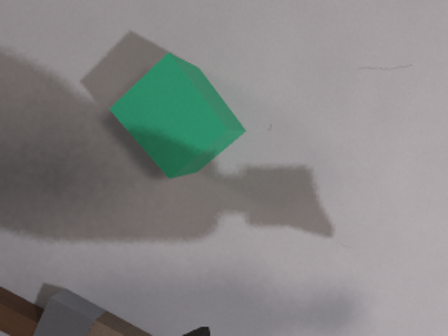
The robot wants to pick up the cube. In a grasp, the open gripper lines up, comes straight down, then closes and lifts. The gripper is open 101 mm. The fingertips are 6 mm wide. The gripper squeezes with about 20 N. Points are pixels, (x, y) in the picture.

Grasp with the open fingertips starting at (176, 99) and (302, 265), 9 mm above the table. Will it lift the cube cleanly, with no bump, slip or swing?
No.
